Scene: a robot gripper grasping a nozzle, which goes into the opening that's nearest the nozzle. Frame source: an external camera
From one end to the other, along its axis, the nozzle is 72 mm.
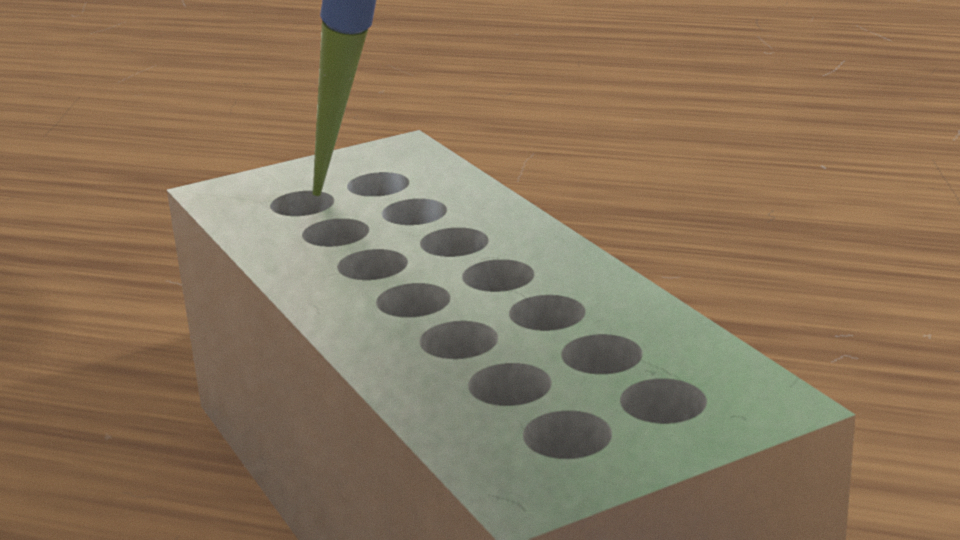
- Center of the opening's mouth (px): [302, 203]
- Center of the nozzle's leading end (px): [316, 193]
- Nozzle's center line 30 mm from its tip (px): [340, 54]
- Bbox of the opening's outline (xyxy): [270, 190, 334, 216]
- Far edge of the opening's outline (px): [301, 190]
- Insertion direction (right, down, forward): [0.05, 0.90, 0.44]
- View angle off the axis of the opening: 67°
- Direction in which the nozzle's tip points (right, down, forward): [-0.20, 0.79, 0.58]

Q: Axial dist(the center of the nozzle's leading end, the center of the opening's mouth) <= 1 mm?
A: Yes
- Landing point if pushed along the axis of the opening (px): [316, 195]
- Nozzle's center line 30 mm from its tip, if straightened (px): [299, 39]
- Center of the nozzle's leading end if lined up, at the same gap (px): [302, 201]

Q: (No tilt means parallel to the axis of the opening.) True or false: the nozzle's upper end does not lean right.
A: false

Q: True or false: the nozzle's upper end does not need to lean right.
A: true

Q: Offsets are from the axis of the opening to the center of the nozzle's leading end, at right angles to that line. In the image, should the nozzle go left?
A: Yes

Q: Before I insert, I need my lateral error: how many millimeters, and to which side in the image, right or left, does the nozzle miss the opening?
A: 2.8 mm, right

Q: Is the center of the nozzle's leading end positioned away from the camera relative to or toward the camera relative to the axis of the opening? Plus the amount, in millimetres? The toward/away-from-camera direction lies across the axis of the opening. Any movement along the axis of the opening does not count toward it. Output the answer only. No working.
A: Away, 2.8 mm

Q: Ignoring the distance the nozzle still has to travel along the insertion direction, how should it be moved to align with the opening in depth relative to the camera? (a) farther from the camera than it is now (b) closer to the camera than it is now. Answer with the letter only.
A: b

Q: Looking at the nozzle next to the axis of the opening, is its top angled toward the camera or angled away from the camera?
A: Toward

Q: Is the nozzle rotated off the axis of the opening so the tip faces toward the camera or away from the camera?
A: Away
